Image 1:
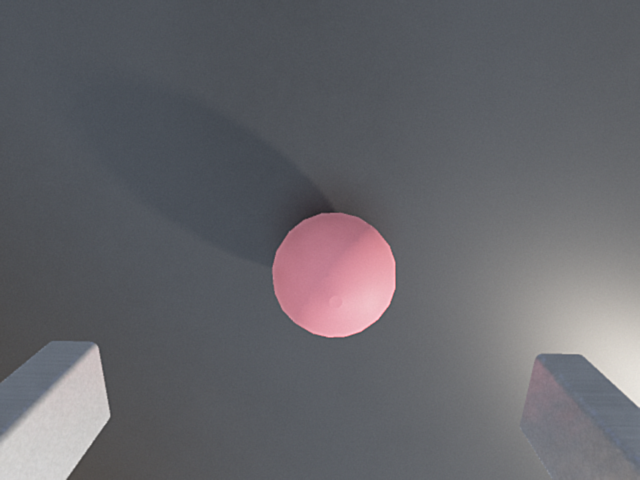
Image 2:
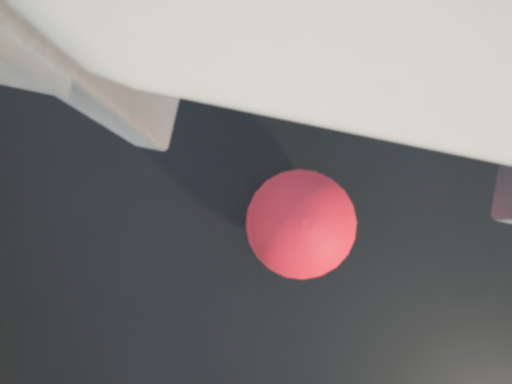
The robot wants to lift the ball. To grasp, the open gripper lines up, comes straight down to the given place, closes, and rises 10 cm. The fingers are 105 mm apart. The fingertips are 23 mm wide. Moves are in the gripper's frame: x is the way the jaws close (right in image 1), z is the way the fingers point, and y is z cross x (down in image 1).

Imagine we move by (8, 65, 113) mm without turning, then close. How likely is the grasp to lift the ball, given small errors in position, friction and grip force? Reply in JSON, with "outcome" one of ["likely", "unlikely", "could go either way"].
{"outcome": "unlikely"}

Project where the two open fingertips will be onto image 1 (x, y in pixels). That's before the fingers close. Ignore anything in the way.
(240, 347) and (420, 351)

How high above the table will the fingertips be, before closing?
50 mm
